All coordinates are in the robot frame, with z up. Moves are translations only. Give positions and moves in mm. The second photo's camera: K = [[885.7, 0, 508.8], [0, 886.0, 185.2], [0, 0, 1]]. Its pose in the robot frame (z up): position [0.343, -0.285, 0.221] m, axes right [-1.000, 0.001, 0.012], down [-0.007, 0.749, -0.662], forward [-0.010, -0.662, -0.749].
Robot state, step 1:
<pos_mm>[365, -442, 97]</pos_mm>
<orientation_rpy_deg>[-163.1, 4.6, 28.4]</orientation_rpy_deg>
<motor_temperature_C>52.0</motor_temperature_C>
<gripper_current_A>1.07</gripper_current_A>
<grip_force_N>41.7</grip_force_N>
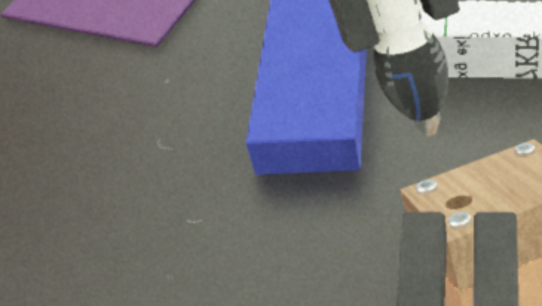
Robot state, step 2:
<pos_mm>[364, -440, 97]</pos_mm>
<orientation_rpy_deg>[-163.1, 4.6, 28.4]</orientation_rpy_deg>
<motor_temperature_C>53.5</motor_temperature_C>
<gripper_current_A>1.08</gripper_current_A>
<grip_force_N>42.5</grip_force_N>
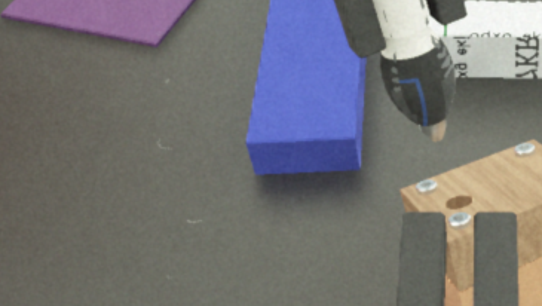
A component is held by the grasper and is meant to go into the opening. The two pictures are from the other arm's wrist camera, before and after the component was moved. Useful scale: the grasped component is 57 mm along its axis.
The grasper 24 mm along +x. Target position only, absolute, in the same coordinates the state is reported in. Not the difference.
[388, -440, 97]
